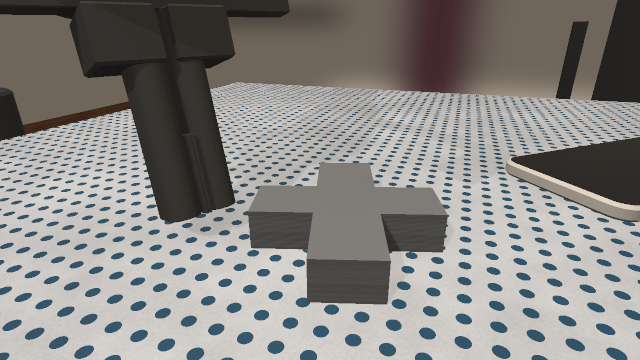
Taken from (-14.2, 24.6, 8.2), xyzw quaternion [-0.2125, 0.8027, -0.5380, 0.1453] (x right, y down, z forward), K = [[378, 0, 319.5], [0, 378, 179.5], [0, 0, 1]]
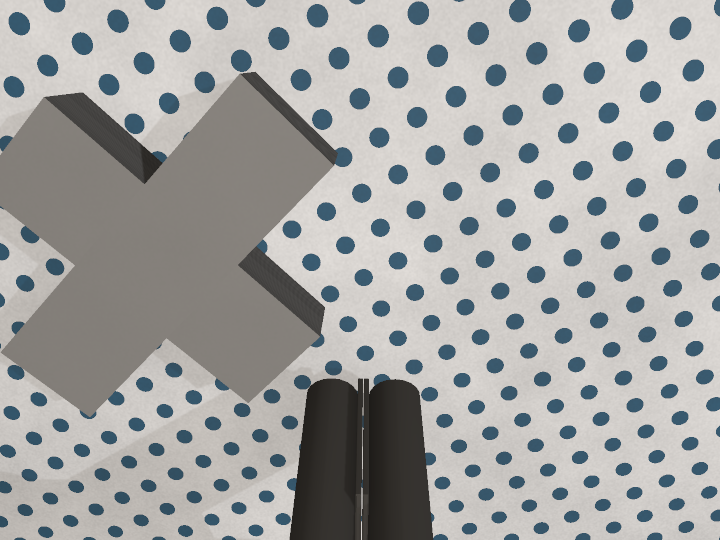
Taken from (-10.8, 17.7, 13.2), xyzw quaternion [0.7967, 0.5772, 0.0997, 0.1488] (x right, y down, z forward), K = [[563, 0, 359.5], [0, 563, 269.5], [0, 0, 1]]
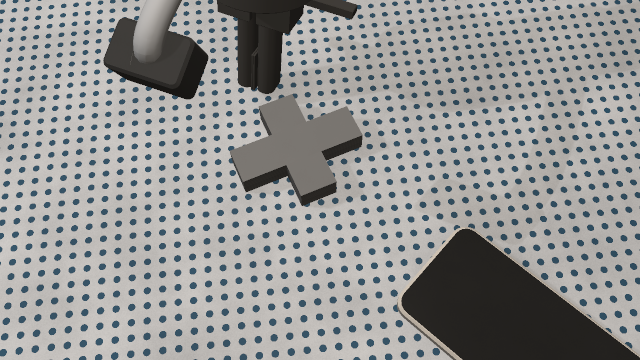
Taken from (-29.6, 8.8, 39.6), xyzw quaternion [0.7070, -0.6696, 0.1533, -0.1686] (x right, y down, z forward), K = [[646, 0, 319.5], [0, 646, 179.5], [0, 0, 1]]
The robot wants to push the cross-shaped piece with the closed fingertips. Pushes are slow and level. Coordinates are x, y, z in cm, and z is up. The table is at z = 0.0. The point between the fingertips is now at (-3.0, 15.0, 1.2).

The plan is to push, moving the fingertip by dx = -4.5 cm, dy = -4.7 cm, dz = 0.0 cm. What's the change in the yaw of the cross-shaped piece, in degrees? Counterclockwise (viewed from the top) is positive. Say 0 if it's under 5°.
-41

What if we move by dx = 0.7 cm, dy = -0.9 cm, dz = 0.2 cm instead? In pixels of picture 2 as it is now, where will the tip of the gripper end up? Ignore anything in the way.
(338, 444)

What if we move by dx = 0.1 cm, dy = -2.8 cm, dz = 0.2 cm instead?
(260, 441)
